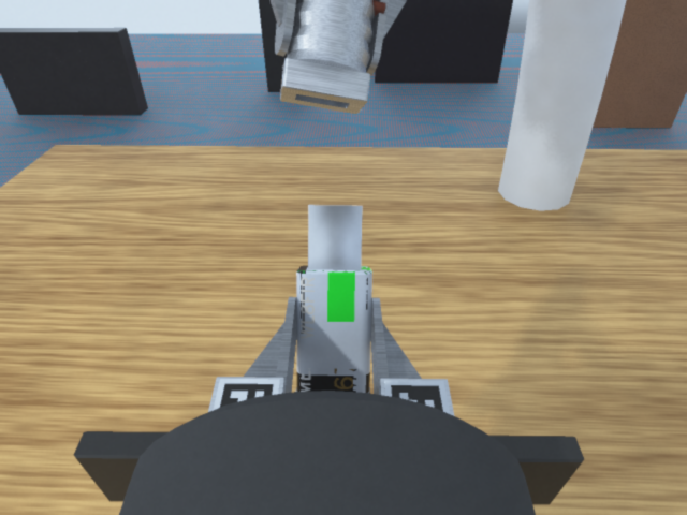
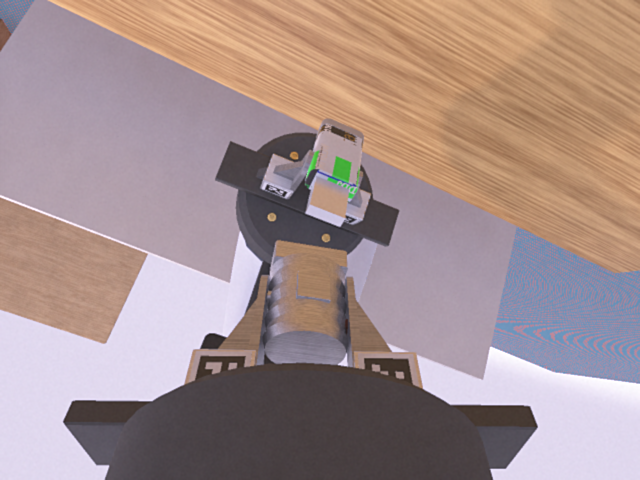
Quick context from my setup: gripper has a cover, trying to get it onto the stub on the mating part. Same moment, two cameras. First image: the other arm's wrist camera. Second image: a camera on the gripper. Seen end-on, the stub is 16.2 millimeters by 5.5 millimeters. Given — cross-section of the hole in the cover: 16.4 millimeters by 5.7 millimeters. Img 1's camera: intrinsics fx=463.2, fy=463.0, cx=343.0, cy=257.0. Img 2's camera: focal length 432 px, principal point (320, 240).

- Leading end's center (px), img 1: (322, 101)
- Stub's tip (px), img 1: (335, 205)
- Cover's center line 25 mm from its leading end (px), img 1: (331, 19)
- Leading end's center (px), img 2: (308, 260)
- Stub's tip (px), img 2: (325, 215)
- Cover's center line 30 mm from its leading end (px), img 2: (306, 327)
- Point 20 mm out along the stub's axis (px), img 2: (318, 250)
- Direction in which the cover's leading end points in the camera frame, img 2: [0.00, -0.66, 0.75]
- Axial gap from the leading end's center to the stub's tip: 31.4 mm
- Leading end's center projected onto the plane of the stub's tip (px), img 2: (320, 203)
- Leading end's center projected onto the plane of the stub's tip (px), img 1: (321, 204)
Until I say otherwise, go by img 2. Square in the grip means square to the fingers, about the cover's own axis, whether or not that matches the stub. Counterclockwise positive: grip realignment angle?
+10.9°
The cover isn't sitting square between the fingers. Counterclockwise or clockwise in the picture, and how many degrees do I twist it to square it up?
Counterclockwise, 10.9°
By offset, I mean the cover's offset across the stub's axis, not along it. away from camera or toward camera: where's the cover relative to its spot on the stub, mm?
toward camera, 6.0 mm
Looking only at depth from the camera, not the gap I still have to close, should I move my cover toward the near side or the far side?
Toward the far side.
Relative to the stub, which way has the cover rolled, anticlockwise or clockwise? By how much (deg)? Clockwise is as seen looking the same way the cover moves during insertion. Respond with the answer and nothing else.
Anticlockwise, 9.7°
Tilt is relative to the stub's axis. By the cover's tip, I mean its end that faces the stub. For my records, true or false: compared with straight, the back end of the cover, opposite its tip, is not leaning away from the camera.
True
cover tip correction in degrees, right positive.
7.2
